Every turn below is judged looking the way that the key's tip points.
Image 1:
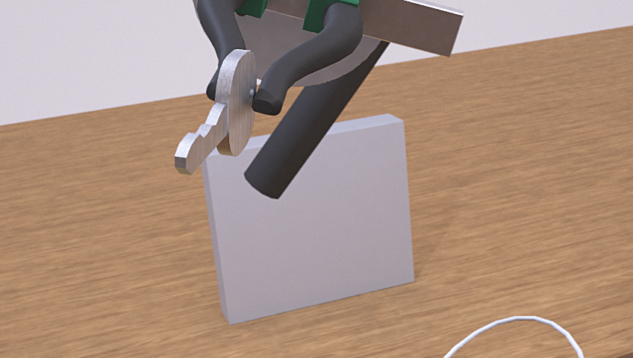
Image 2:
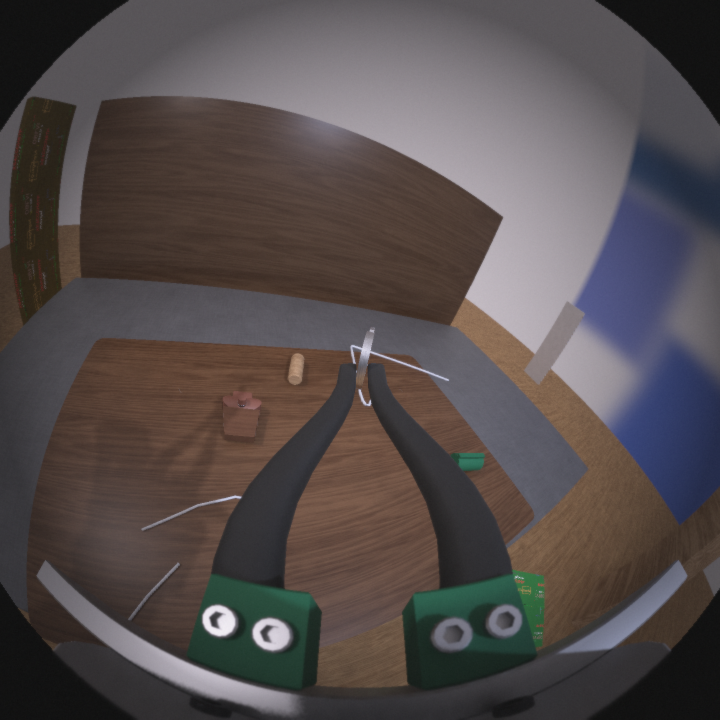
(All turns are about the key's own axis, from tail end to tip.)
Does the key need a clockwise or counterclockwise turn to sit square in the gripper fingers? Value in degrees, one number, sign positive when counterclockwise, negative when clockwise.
11

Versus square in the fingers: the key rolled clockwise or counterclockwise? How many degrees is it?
11° clockwise

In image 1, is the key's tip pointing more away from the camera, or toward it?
Toward
